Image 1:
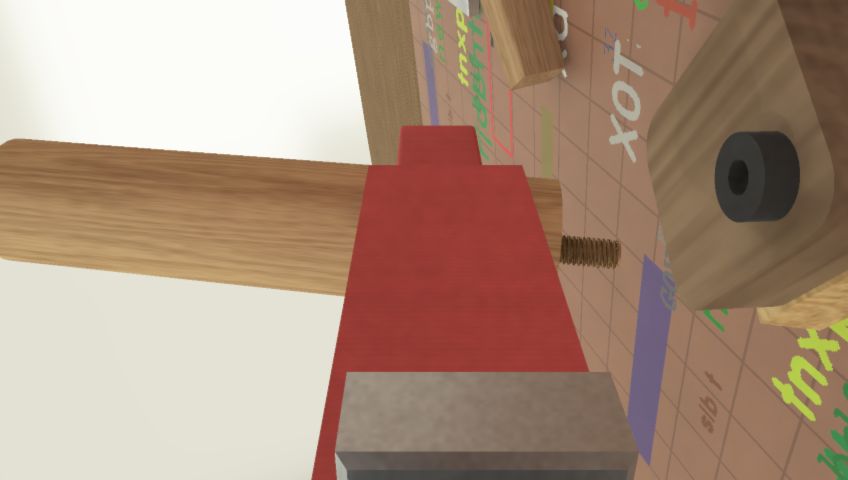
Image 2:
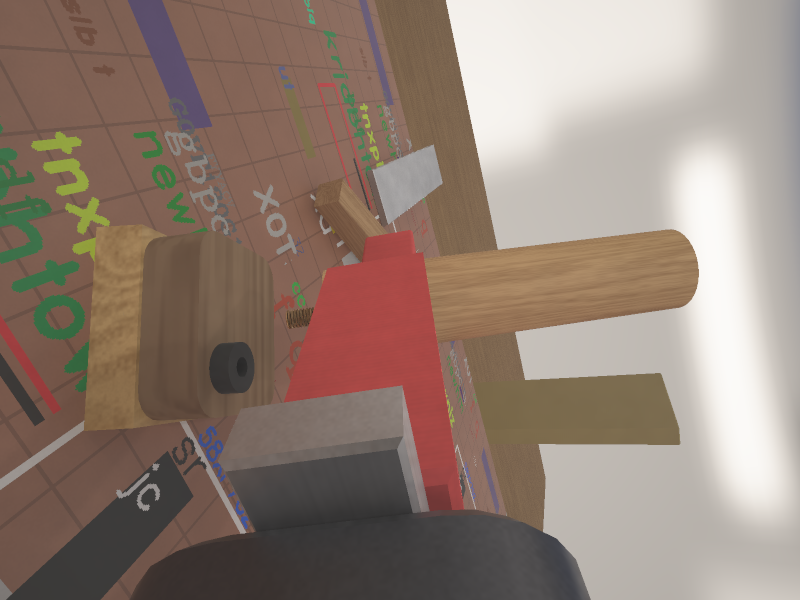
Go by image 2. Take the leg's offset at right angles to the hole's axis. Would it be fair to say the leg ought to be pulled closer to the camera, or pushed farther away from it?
pushed

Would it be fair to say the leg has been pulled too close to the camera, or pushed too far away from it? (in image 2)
pulled

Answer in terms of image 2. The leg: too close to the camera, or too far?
Too close

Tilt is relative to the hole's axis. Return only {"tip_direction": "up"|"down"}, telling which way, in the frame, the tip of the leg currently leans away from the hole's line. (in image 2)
{"tip_direction": "down"}

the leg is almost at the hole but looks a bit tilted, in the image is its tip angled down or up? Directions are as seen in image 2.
its tip is angled down.

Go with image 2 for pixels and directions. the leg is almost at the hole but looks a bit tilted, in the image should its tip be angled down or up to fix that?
its tip should be angled up.

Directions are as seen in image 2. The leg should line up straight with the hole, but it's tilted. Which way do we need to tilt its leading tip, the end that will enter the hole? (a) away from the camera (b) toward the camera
a

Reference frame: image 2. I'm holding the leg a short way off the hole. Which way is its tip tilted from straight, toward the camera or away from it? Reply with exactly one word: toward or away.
toward

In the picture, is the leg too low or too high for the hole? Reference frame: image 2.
It's too high in the picture.
